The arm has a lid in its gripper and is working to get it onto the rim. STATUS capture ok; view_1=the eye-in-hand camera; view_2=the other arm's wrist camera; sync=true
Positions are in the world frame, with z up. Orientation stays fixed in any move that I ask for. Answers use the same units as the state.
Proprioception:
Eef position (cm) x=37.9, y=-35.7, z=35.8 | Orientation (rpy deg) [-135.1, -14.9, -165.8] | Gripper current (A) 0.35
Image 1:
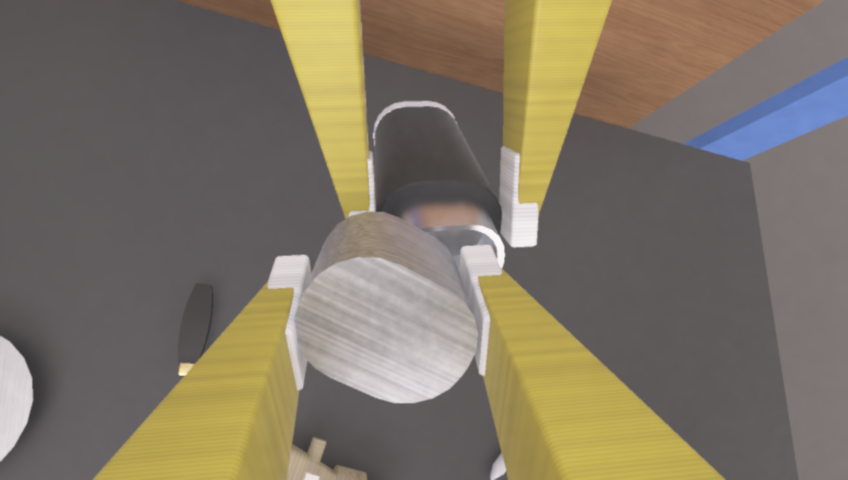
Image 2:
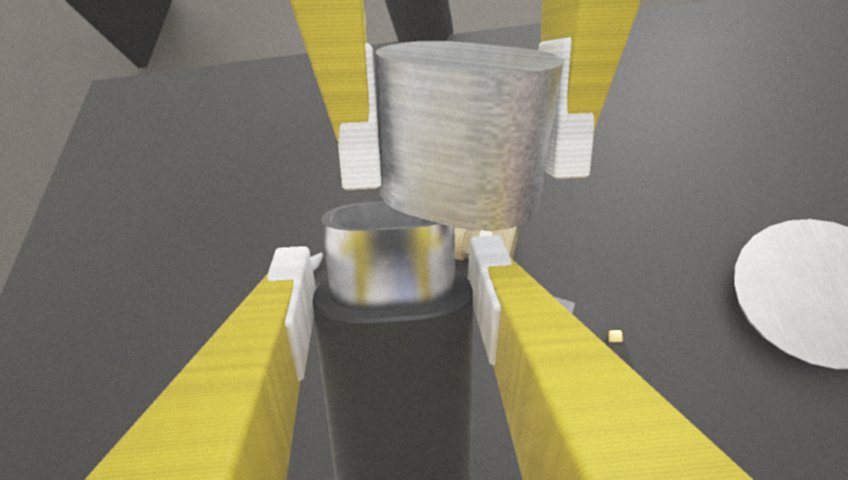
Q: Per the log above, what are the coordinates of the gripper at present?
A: x=37.9, y=-35.7, z=35.8

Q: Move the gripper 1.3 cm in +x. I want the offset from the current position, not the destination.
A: x=1.3, y=0.0, z=0.0
